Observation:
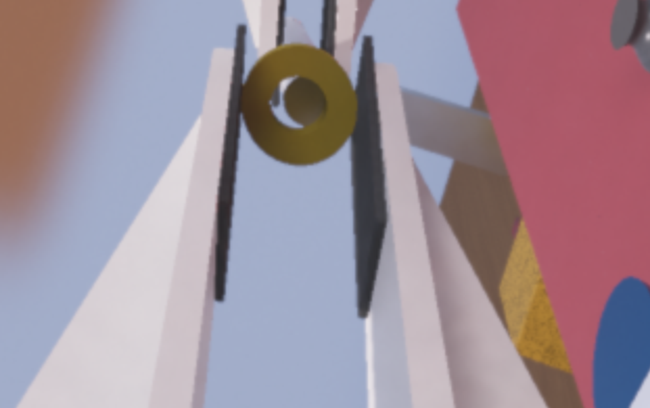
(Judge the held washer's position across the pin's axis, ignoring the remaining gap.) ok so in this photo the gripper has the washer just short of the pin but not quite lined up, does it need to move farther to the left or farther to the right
farther to the right
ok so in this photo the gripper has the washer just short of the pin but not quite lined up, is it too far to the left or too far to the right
too far to the left
